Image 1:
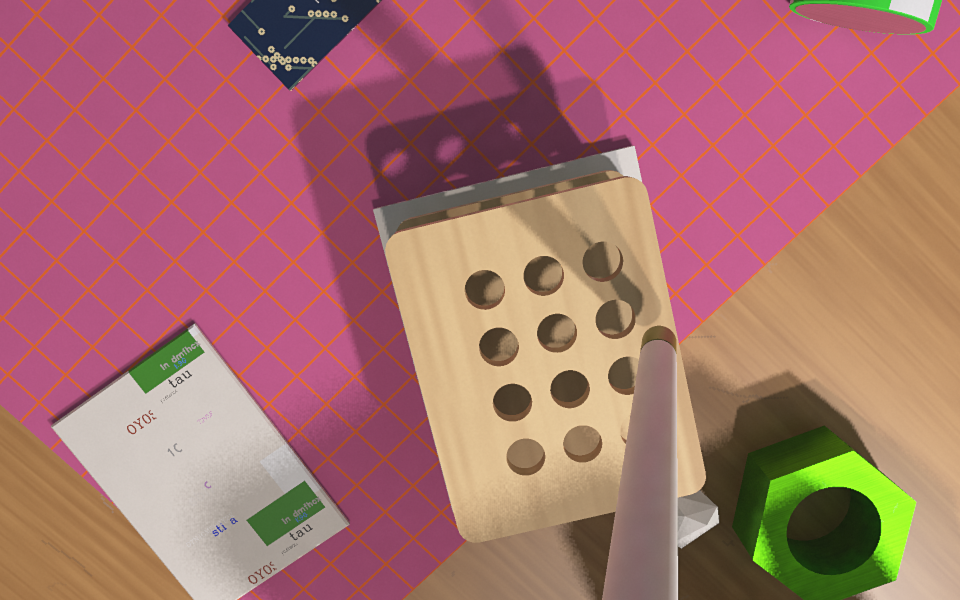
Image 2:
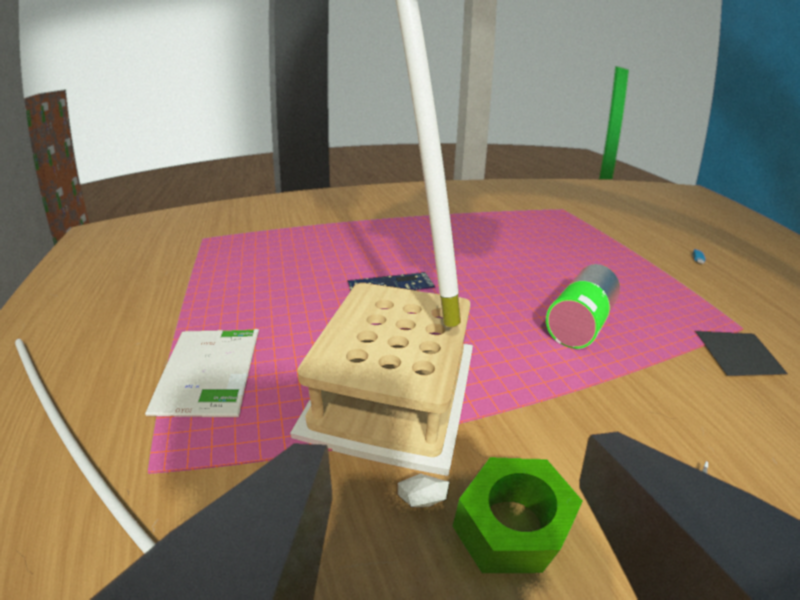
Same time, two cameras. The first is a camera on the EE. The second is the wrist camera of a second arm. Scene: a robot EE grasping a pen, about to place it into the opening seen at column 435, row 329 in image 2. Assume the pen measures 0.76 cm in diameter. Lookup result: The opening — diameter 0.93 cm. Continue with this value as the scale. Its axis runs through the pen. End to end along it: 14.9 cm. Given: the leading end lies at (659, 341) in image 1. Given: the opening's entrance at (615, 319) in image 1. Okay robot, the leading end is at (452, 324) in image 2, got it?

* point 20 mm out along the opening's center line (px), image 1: (629, 339)
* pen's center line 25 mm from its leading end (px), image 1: (657, 370)
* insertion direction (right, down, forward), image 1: [0.00, -0.19, 0.98]
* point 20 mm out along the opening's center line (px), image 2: (439, 290)
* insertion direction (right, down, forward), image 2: [-0.03, 0.86, 0.52]
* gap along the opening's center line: 7.7 mm
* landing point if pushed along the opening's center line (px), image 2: (450, 338)
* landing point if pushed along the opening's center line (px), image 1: (652, 333)
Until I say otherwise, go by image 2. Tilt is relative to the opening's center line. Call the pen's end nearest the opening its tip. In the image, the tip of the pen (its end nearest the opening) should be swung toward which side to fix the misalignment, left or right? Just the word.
left
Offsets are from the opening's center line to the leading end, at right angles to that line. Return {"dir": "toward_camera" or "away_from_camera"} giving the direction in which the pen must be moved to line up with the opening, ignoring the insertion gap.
{"dir": "away_from_camera"}
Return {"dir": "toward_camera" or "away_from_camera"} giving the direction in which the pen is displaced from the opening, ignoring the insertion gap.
{"dir": "toward_camera"}
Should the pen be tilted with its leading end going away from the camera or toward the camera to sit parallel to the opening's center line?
away
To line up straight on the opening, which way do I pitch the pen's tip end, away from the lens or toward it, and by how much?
Away from the lens, 4.0°
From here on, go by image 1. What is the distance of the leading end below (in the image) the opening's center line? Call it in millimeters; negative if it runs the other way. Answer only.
3.3
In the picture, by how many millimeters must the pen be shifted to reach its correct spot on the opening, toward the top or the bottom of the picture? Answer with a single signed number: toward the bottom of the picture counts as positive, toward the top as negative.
-3.3 mm
